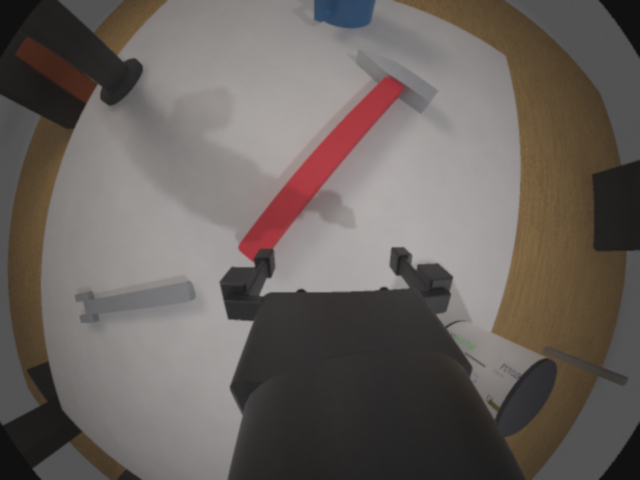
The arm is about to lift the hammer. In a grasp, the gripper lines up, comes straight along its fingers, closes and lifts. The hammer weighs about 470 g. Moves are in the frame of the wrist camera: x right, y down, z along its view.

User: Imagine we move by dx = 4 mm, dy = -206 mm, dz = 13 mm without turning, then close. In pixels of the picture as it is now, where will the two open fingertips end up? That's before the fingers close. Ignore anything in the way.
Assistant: (293, 42) and (372, 44)

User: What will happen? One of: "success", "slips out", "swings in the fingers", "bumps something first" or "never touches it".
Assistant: never touches it
